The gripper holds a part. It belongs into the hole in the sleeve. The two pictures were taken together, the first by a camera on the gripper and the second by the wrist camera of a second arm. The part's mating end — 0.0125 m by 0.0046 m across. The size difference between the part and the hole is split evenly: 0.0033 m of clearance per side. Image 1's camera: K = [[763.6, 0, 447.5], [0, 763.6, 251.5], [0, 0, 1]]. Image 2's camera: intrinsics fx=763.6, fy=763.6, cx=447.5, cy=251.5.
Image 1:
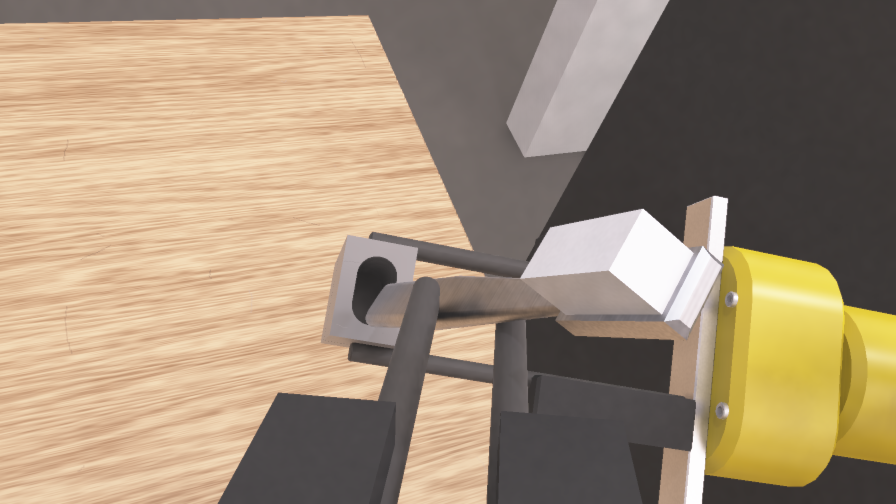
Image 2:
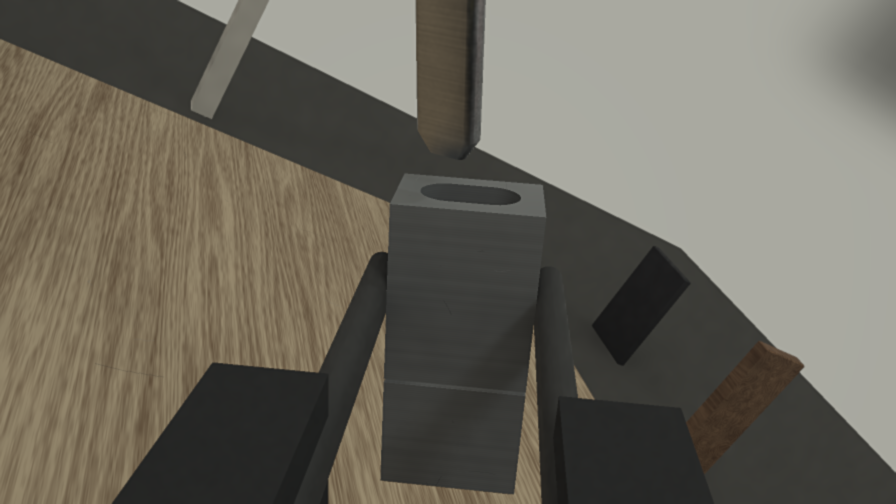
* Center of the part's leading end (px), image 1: (377, 305)
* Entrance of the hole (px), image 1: (374, 290)
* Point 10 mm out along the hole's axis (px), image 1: (378, 286)
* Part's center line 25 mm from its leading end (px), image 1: (411, 304)
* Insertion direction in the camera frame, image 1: [-0.20, 0.15, 0.97]
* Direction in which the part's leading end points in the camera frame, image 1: [-0.40, 0.08, 0.91]
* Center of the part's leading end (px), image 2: (448, 153)
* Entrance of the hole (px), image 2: (470, 193)
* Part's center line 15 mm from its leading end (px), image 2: (449, 75)
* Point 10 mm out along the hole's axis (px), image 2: (474, 142)
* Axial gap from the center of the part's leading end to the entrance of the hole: 0.008 m
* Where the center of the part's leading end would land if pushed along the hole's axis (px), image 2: (445, 192)
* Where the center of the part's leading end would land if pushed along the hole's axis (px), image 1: (374, 307)
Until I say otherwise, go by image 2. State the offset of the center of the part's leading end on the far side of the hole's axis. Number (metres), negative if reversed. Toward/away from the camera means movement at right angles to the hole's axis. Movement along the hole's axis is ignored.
0.000
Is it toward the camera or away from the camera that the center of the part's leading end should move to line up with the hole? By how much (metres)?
0.000 m
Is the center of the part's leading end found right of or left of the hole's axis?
Left
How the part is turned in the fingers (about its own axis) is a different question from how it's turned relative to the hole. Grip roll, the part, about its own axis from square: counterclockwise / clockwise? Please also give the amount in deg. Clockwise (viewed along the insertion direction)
29 degrees clockwise
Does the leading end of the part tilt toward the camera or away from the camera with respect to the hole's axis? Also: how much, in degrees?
12 degrees away
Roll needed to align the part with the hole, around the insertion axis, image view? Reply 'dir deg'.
ccw 24
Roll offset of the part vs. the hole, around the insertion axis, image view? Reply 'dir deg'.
cw 24
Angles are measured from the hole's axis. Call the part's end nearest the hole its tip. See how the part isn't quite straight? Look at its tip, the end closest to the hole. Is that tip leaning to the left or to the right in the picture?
Right
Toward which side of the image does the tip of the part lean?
Right
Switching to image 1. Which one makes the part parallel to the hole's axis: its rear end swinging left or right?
Left
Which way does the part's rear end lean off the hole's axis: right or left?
Right
